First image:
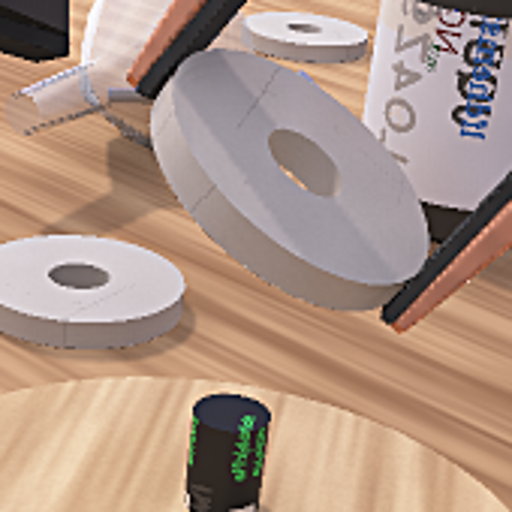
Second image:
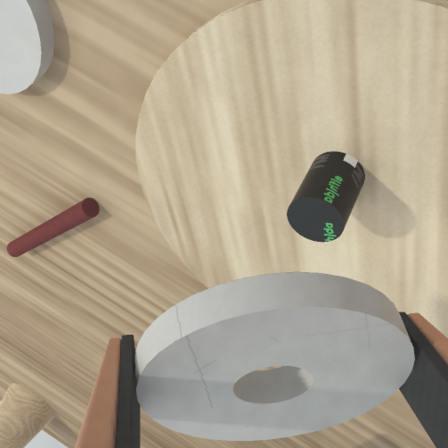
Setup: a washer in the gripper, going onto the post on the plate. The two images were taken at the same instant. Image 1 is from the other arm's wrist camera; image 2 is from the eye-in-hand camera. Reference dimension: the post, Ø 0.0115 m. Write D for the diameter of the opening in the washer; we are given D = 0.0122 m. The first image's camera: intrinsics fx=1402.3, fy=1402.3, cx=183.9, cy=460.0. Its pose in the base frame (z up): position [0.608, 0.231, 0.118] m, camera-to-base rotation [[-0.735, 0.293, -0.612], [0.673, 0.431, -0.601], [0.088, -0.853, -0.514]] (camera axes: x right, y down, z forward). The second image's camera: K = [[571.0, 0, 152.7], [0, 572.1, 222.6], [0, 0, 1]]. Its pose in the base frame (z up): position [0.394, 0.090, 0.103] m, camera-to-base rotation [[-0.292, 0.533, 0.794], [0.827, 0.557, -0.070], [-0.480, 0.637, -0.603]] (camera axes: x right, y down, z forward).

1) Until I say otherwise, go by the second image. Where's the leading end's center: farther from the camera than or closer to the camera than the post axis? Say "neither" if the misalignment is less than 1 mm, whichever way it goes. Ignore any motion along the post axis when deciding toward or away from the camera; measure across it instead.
Closer
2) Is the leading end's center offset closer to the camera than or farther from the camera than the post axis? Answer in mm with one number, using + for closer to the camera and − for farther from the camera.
2
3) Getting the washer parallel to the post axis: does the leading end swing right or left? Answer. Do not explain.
Right
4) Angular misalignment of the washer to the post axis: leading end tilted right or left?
Left
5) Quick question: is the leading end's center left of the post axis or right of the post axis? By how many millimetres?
Right, 2 mm
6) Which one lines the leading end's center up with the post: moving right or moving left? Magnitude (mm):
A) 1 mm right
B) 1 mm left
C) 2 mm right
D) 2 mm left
D
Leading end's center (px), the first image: (280, 192)
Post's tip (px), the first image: (232, 412)
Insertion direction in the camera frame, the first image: [-0.09, 0.85, 0.51]
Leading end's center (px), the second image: (265, 351)
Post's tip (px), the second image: (314, 220)
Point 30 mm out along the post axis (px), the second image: (259, 334)
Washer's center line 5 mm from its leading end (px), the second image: (271, 380)
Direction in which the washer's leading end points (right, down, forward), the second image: [-0.05, -0.73, 0.68]
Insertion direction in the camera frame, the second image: [0.48, -0.64, 0.60]
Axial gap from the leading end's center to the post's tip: 34 mm
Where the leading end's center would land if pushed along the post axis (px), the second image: (328, 216)
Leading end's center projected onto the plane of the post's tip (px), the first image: (252, 411)
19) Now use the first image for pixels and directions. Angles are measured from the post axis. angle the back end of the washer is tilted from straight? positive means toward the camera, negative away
+14°
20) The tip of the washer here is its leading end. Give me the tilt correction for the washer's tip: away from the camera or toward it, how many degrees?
Toward the camera, 14°
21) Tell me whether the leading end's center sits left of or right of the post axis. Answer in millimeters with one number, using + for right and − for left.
3
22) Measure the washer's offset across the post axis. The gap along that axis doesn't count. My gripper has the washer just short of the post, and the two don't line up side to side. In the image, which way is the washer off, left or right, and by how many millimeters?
Right, 3 mm
